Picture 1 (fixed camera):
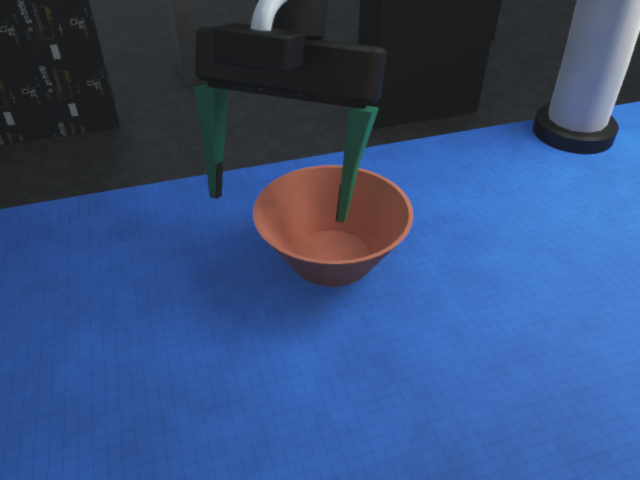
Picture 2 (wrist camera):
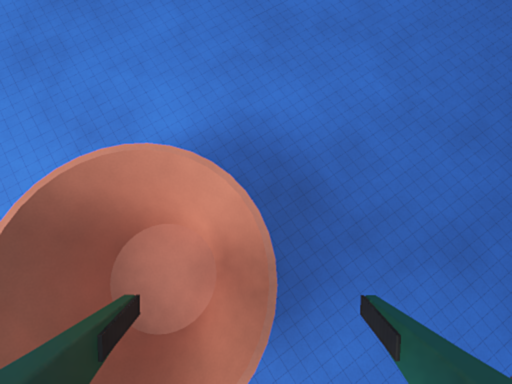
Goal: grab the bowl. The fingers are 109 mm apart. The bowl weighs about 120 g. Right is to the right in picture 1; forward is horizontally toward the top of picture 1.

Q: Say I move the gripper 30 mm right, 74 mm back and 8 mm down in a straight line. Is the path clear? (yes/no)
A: no
